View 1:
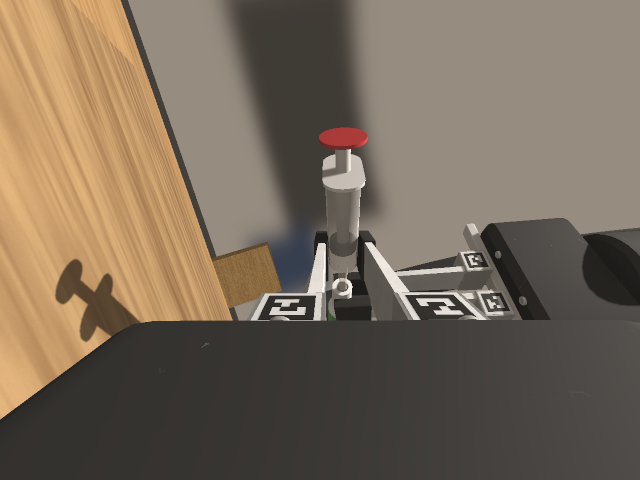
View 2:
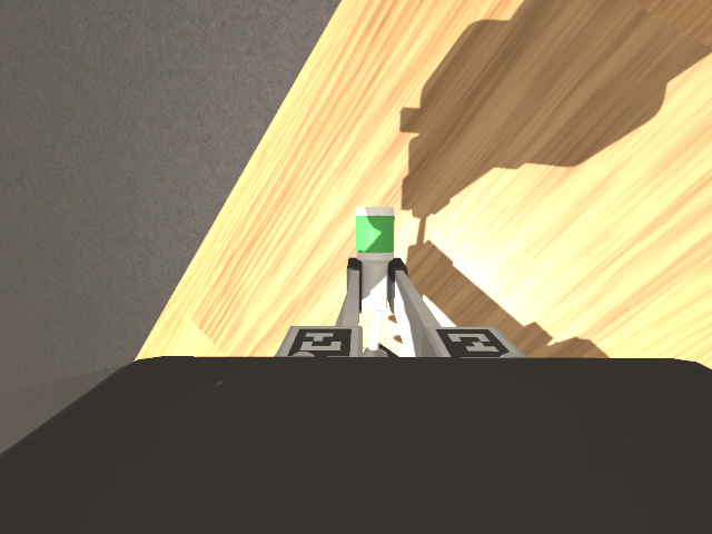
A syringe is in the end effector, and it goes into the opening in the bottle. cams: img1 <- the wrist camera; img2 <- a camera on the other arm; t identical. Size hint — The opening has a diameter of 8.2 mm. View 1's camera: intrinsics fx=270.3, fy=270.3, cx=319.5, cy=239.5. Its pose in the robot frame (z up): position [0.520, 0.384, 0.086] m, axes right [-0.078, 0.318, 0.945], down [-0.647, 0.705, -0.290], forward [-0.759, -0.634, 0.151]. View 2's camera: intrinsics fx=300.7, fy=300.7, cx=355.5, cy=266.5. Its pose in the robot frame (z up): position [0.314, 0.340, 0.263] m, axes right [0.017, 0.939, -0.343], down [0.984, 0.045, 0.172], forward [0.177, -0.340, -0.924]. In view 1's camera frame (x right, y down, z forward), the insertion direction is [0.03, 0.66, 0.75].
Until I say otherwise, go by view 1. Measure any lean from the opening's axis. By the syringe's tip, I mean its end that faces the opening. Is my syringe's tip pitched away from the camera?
No.

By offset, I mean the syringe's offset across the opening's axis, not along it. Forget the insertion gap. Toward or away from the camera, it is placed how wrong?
Too much toward the camera

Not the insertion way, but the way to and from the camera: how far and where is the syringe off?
1.9 mm too close to the camera

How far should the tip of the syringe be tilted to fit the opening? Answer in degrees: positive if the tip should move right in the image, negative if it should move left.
-2°

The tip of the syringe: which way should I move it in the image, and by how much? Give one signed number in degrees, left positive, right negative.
2°
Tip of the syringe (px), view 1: (342, 287)
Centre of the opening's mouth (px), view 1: (342, 286)
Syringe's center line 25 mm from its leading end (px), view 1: (342, 261)
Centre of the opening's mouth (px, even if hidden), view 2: (374, 307)
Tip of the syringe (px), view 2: (378, 309)
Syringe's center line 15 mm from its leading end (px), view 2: (374, 337)
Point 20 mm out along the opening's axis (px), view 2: (374, 343)
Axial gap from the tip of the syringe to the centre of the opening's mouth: 0.0015 m
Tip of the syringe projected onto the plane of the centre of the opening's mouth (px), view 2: (378, 307)
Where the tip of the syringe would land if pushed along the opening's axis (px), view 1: (342, 289)

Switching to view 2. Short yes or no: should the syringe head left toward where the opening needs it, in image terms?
Yes

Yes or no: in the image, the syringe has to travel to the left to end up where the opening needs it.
Yes
